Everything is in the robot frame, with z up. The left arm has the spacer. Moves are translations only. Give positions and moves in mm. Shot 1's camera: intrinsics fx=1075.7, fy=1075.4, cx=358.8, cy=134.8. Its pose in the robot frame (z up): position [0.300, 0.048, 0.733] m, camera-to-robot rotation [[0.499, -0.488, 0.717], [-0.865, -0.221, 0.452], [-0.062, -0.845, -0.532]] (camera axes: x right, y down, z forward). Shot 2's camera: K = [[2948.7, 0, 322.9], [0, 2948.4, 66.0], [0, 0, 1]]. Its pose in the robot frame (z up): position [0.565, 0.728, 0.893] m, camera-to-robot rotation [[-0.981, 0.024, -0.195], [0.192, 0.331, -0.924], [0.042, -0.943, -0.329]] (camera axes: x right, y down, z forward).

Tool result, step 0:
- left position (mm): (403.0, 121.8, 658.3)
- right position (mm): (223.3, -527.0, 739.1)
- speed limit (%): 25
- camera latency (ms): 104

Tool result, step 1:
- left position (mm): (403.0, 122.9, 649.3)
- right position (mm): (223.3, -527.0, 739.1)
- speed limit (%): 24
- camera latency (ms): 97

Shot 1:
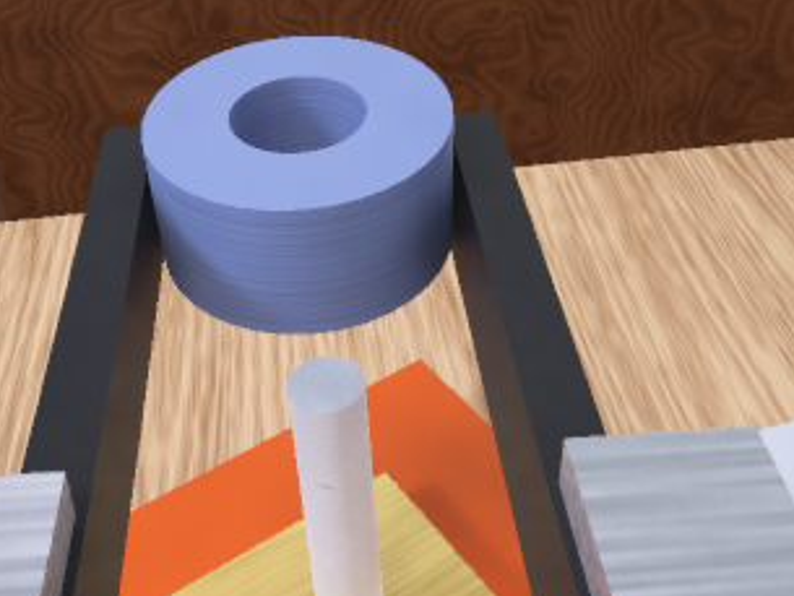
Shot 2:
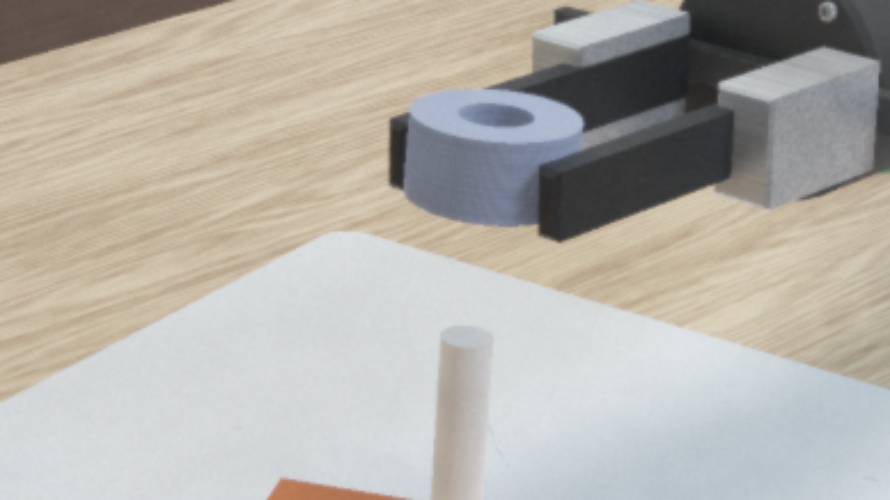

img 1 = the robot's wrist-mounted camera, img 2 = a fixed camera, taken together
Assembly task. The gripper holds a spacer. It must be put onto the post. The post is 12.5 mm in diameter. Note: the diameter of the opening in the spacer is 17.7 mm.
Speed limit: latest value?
24%
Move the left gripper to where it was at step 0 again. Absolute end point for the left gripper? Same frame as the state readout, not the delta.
(403.0, 121.8, 658.3)
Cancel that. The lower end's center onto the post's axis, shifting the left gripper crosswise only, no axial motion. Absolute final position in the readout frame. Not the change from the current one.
(406.9, 125.6, 649.3)
